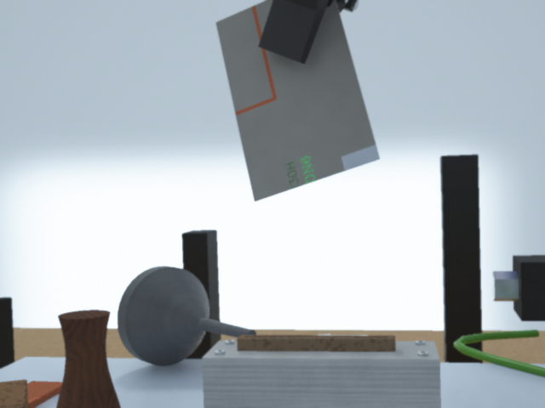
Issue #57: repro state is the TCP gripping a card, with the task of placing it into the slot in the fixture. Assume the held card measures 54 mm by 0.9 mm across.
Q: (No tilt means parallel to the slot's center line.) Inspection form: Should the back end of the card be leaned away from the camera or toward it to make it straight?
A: The back end should be leaned 20° toward the camera.

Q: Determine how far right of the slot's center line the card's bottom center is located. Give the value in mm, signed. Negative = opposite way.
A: 2

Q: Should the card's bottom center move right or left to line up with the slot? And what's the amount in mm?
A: 2 mm left

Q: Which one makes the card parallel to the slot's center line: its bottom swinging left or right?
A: Left

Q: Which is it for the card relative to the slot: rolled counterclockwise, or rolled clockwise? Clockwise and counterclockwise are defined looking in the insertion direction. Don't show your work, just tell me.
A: Clockwise

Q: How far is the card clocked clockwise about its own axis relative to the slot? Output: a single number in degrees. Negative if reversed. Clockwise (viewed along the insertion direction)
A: 12

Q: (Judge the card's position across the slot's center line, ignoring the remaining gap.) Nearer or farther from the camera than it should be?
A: farther

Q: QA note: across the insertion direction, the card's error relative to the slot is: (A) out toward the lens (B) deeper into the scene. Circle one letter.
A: B

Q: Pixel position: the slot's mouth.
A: (315, 336)

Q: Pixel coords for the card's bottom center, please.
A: (315, 181)

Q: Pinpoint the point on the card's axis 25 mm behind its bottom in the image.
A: (301, 124)

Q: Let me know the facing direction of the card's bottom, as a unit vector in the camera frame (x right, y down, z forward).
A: [0.21, 0.93, -0.31]

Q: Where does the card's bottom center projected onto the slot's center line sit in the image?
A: (310, 181)

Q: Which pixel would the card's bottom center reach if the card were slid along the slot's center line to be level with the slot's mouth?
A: (319, 328)
